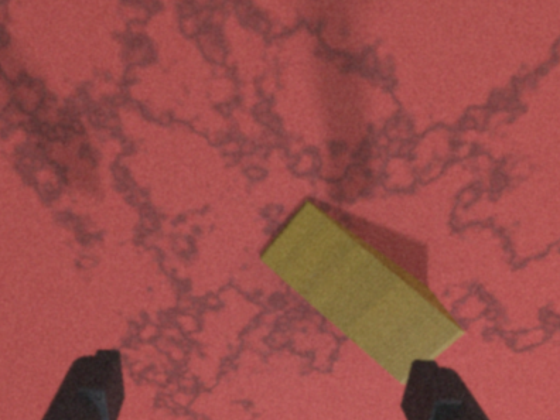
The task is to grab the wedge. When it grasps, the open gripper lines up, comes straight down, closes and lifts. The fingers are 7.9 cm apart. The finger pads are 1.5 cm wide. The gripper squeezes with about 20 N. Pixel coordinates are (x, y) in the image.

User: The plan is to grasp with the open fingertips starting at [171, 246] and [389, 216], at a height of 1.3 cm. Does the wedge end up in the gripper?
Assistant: No
